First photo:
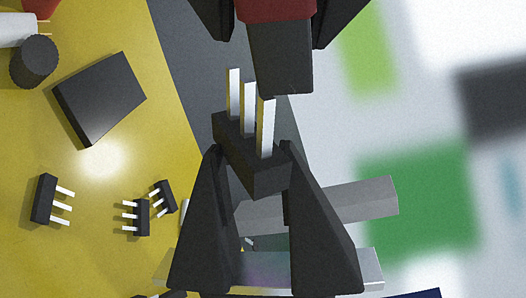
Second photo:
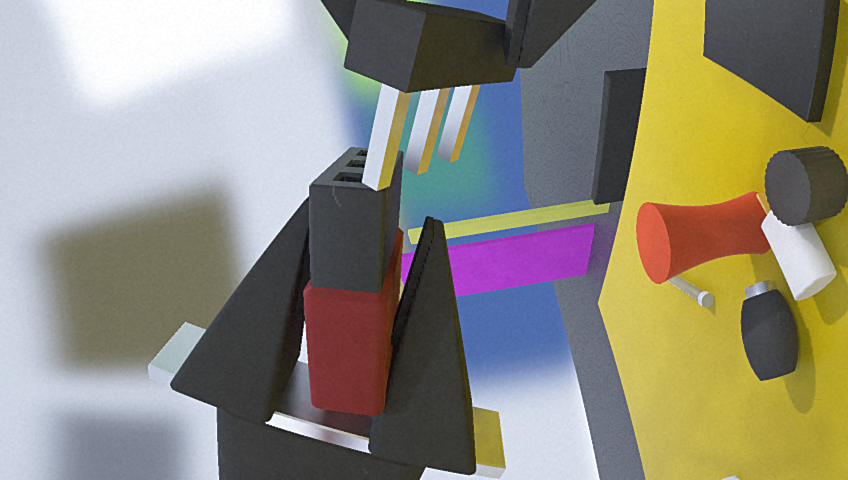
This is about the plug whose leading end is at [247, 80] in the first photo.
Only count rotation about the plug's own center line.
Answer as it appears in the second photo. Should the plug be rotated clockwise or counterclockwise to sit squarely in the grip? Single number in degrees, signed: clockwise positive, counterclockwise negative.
-33

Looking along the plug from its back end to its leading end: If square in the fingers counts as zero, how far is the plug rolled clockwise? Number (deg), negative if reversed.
+33

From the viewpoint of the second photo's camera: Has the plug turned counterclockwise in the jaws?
no

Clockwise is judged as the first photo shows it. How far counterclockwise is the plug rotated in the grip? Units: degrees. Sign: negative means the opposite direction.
+33
